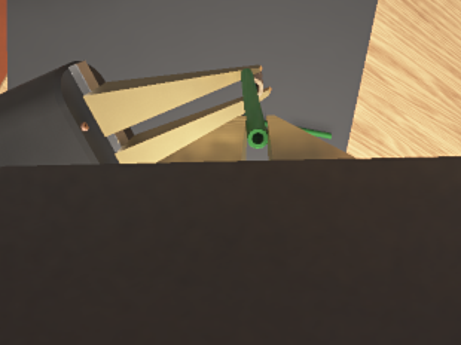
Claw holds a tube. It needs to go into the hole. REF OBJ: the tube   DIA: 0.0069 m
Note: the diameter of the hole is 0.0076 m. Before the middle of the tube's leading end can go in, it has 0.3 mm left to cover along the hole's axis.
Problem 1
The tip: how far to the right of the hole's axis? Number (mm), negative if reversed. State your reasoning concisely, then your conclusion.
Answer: Tip at (246, 74), hole at (252, 88)
Gap along the axis ≈ 0.3 mm
Pushed straight in, it lands at (246, 74)
Its miss has a component of 5.9 px to the left
Scale that way ≈ 1.79 px/mm
Offset = 5.9 / 1.79 = 3.3 mm
=> -3.3
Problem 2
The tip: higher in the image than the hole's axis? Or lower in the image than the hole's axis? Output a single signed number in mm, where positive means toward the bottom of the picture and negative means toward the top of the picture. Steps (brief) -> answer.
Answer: Tip at (246, 74), hole at (252, 88)
Gap along the axis ≈ 0.3 mm
Pushed straight in, it lands at (246, 74)
Its miss has a component of 14.2 px toward the top of the picture
Scale that way ≈ 1.75 px/mm
Offset = 14.2 / 1.75 = 8.1 mm
=> -8.1
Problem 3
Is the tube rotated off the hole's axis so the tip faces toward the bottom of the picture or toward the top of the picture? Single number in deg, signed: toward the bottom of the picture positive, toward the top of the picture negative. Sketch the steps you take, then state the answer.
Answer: Tip at (246, 74)
50 mm back along its center line: (250, 93)
If it were straight, that would be at (245, 94)
The difference has a component of 1.2 px toward the top of the picture
At about 2.12 px/mm, that's 1.2 / 2.12 = 0.6 mm
Its back end leans asin(0.6 / 50) = 1° that way, so its tip points toward the bottom of the picture
=> 1
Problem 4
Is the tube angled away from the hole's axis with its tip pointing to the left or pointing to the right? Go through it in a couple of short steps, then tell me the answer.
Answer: Tip at (246, 74)
50 mm back along its center line: (250, 93)
If it were straight, that would be at (245, 94)
The difference has a component of 4.7 px to the right
At about 2.18 px/mm, that's 4.7 / 2.18 = 2.2 mm
Its back end leans asin(2.2 / 50) = 3° that way, so its tip points to the left
=> left
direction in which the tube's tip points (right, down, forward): [-0.09, -0.25, 0.96]
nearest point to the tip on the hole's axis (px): (252, 88)
